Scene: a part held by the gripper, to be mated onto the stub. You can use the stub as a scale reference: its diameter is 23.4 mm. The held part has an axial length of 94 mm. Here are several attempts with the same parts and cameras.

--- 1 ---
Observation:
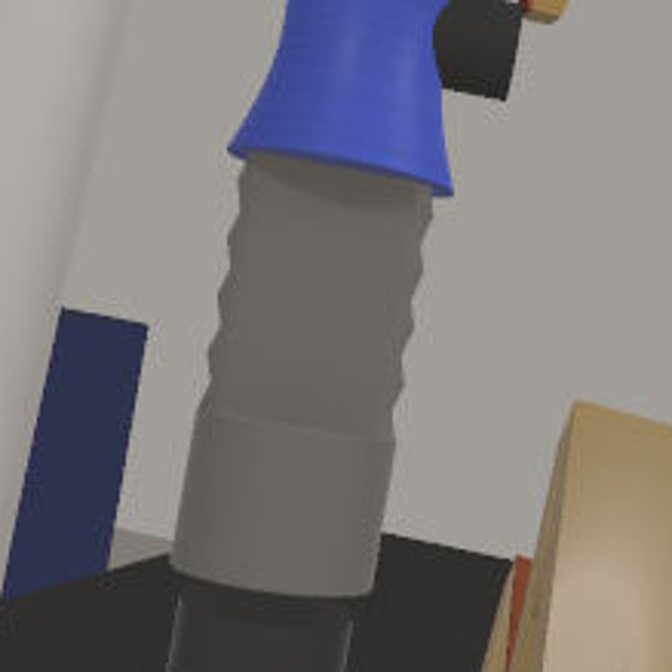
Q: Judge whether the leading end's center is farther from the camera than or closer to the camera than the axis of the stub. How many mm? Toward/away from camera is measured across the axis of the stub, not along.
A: 2.1 mm farther
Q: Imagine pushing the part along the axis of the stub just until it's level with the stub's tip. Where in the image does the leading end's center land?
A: (267, 600)

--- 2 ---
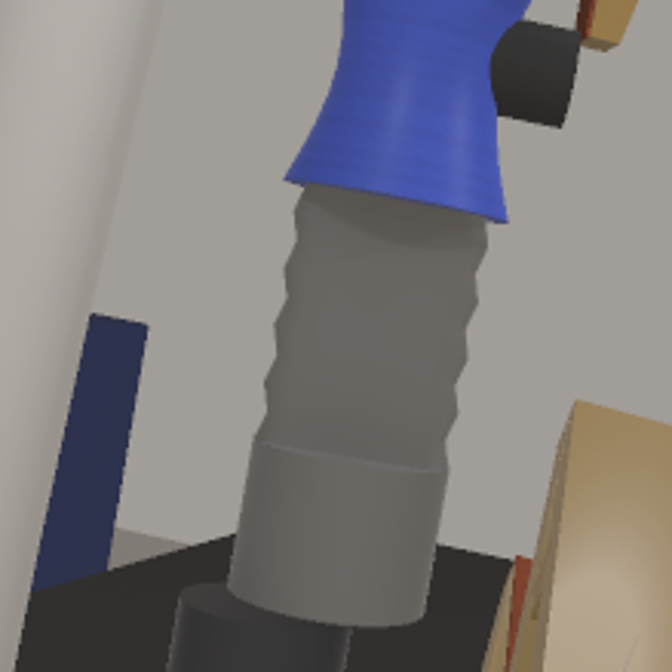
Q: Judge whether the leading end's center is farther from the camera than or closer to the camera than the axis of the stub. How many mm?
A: 4.0 mm farther
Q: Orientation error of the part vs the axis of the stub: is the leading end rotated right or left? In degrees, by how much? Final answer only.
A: 0 deg
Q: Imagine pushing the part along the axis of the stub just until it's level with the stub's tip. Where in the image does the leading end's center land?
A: (325, 605)

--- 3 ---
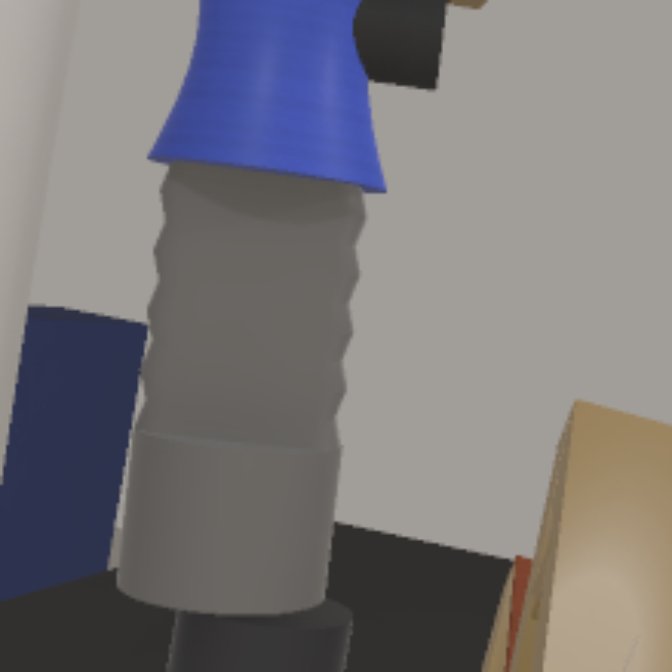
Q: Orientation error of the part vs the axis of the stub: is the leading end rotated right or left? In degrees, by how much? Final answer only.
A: 3 deg right
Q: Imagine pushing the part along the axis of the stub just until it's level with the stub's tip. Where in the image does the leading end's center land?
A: (221, 597)

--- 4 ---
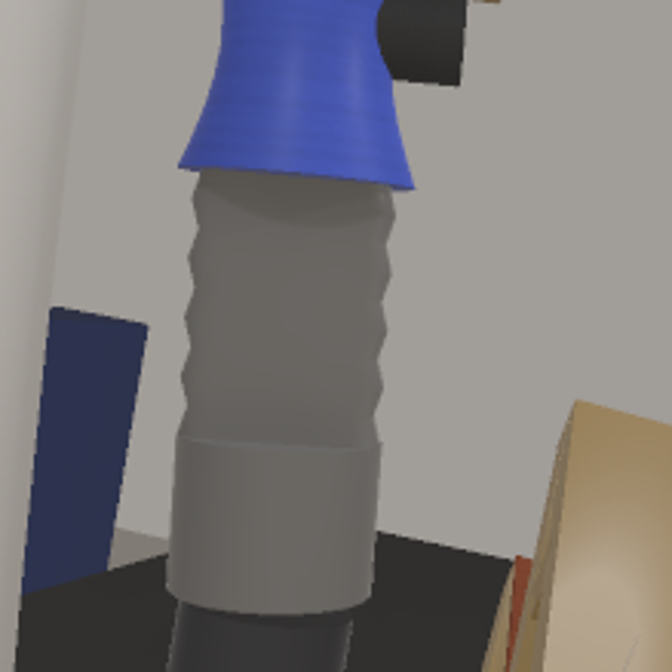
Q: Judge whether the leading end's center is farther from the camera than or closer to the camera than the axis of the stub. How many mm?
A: 2.0 mm farther
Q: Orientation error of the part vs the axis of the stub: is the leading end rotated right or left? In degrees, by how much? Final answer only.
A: 6 deg right
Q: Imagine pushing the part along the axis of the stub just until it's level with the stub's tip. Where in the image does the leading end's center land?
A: (268, 601)

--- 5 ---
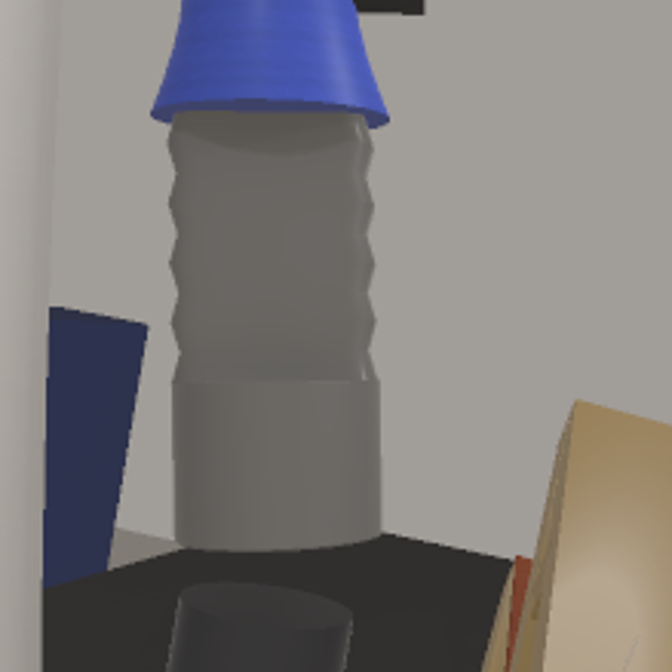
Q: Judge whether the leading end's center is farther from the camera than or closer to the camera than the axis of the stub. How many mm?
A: 0.6 mm closer
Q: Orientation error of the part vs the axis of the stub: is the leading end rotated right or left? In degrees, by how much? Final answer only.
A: 11 deg right
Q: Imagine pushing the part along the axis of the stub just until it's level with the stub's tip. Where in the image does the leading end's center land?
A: (267, 605)

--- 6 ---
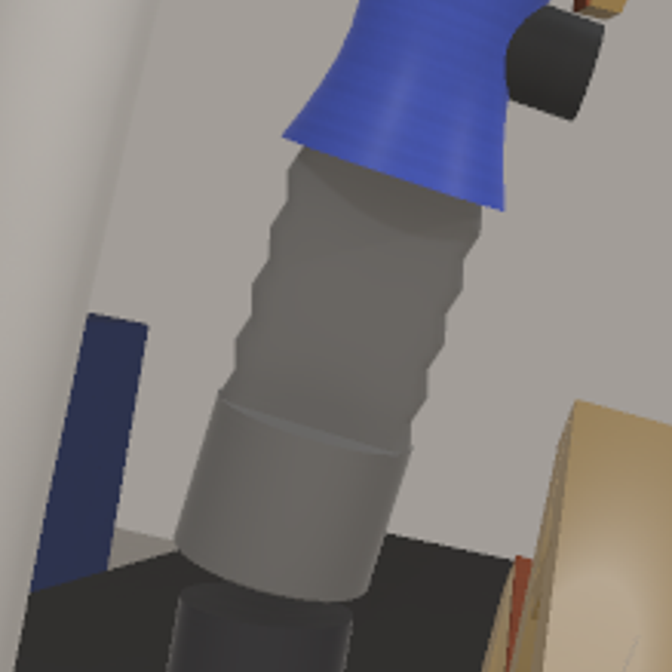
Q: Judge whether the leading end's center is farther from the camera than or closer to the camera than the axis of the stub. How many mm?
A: 4.5 mm farther
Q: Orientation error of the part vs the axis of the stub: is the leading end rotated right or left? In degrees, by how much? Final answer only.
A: 7 deg left
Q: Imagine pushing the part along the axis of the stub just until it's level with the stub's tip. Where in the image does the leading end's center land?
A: (265, 596)

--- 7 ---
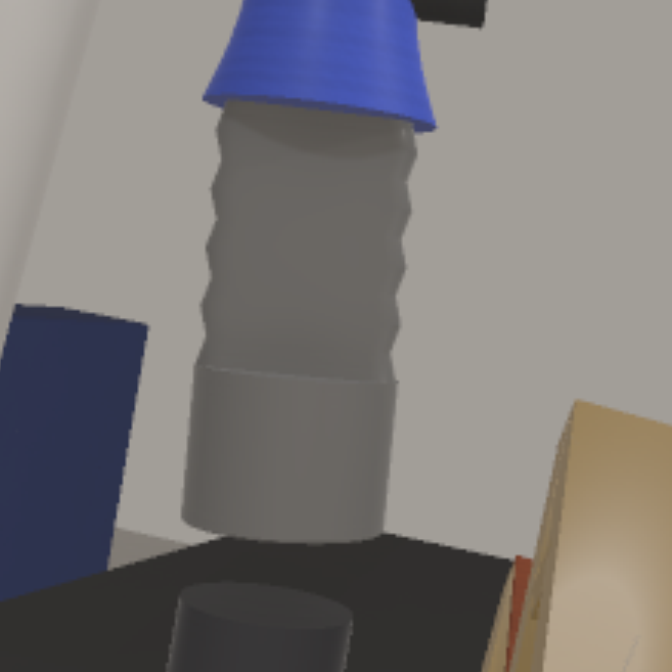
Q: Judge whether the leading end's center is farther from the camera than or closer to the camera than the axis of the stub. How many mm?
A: 3.3 mm farther
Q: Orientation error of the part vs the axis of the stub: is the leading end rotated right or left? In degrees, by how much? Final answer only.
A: 5 deg right
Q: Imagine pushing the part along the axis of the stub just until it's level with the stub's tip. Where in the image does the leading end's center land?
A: (270, 599)
